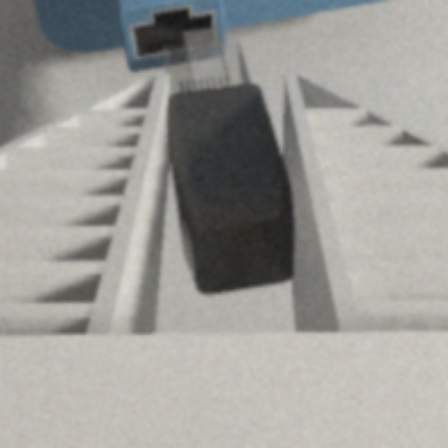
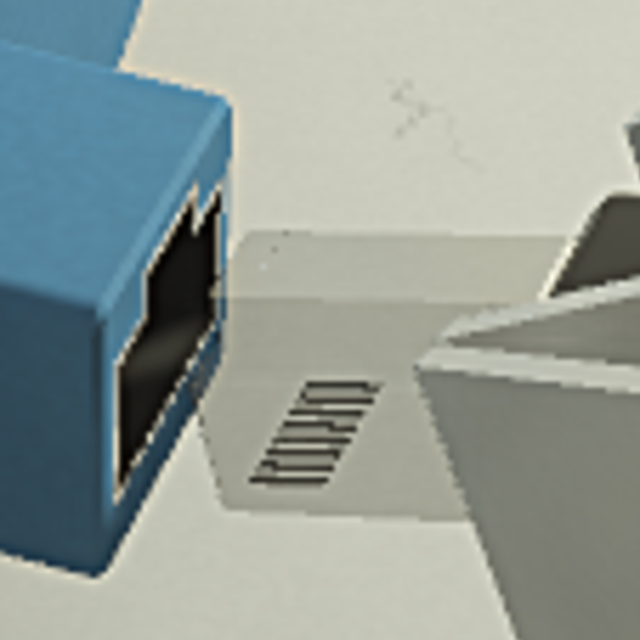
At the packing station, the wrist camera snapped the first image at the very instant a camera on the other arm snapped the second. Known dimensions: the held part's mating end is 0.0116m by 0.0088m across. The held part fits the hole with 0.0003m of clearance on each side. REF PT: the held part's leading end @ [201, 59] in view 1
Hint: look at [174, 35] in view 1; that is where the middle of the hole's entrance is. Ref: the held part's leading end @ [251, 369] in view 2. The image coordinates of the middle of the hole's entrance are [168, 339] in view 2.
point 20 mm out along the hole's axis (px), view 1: [194, 143]

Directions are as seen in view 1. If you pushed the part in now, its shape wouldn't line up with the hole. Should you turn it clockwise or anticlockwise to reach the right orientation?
Turn it anticlockwise.

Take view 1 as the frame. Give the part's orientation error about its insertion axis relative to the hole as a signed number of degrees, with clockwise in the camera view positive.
3°
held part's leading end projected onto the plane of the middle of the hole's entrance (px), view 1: [199, 47]

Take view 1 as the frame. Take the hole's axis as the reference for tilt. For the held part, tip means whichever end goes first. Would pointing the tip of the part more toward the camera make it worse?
No

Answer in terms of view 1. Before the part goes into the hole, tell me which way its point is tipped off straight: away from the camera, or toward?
Away
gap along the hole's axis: 3 mm

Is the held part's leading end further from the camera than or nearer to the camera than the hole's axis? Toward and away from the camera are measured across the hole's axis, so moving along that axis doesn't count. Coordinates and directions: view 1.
further

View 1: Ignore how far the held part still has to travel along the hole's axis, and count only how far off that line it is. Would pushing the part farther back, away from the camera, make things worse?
Yes
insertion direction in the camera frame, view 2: [-0.95, -0.25, 0.17]
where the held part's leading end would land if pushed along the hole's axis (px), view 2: [195, 354]
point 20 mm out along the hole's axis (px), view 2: [630, 456]

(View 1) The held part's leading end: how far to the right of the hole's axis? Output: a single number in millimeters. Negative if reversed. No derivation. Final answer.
3

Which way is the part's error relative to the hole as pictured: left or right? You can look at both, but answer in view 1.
Right
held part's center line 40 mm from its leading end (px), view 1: [243, 251]
